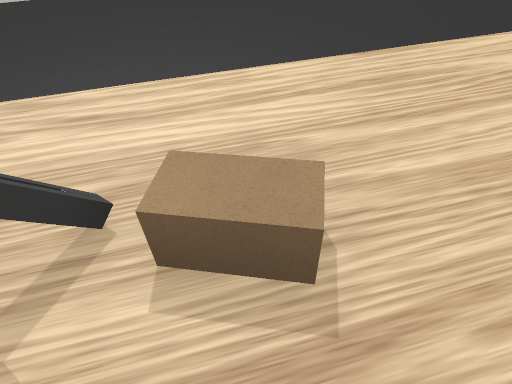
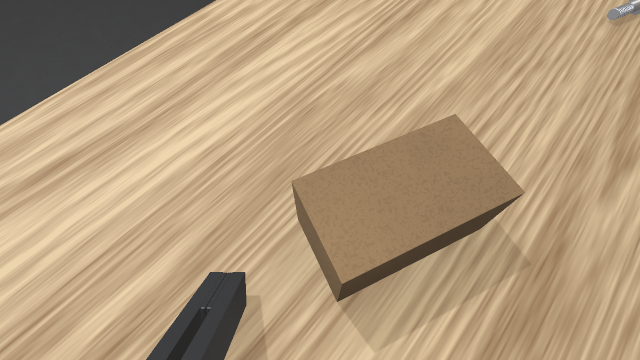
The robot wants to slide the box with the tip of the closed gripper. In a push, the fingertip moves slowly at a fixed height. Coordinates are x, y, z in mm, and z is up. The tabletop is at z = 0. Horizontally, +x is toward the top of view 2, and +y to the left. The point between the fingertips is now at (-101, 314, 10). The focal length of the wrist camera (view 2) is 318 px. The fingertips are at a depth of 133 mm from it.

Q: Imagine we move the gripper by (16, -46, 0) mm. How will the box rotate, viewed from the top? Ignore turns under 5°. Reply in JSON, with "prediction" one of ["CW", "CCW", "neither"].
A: {"prediction": "neither"}
